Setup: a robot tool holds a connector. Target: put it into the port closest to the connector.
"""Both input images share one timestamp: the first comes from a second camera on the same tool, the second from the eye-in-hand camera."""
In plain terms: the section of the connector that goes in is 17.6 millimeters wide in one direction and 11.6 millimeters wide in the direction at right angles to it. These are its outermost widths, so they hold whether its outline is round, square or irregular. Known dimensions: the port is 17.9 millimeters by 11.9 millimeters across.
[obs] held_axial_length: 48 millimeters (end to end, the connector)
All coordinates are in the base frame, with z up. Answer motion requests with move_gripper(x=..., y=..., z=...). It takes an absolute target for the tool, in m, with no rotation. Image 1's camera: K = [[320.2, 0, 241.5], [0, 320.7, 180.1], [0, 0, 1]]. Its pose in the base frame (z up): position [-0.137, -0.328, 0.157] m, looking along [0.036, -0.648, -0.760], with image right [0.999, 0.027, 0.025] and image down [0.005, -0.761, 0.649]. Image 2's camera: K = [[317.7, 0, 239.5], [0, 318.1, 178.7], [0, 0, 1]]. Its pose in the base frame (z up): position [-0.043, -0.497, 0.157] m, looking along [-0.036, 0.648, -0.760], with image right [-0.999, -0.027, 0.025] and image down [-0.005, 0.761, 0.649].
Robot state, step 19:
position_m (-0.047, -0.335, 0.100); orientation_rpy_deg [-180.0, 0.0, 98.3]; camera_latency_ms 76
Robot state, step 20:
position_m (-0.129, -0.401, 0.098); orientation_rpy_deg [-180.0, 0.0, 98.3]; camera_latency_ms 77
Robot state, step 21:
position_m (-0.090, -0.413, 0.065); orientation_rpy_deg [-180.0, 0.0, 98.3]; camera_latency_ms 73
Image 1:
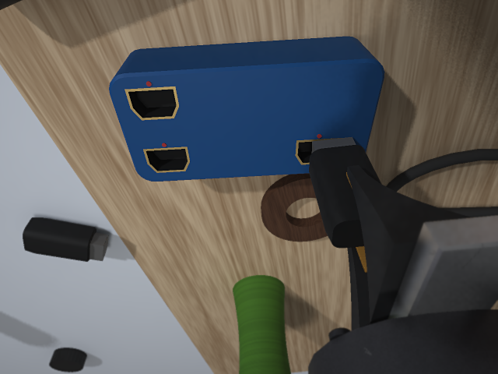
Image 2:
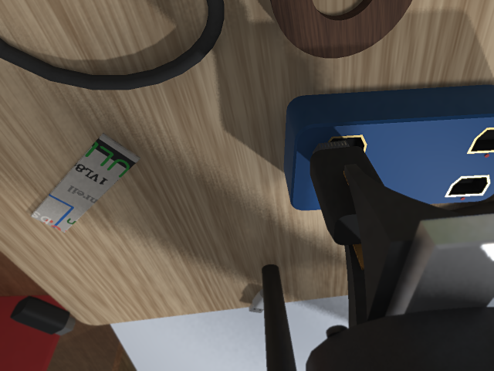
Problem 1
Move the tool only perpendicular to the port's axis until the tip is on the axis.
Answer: move_gripper(x=-0.096, y=-0.415, z=0.065)

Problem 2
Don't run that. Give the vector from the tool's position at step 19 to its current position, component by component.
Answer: (-0.043, -0.078, -0.035)

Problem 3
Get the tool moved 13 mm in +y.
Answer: move_gripper(x=-0.090, y=-0.400, z=0.065)
